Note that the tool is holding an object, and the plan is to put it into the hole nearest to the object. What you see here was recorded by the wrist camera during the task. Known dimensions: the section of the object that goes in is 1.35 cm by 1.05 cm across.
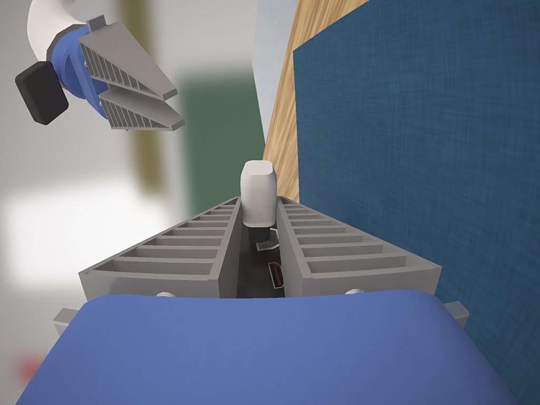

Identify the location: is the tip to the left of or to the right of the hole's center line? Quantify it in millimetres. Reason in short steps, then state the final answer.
Tip at [259, 233], hole at [267, 238]
Gap along the axis ≈ 3.4 mm
Pushed straight in, it lands at [259, 238]
Its miss has a component of 7.9 px left
Scale that way ≈ 1.93 px/mm
Offset = 7.9 / 1.93 = 4.1 mm
So: left, 4.1 mm

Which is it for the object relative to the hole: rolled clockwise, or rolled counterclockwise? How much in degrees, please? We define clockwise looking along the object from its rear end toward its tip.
clockwise, 9°

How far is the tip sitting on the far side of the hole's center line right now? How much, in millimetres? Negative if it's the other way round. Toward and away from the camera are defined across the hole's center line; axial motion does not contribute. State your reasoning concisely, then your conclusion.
Tip at [259, 233], hole at [267, 238]
Gap along the axis ≈ 3.4 mm
Pushed straight in, it lands at [259, 238]
Its miss has a component of 0.1 px to the near side
Scale that way ≈ 1.37 px/mm
Offset = 0.1 / 1.37 = 0.1 mm
So: -0.1
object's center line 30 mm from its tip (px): [258, 185]
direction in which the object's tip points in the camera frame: [-0.01, 0.78, 0.62]
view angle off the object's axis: 46°
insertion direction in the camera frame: [-0.01, 0.78, 0.62]
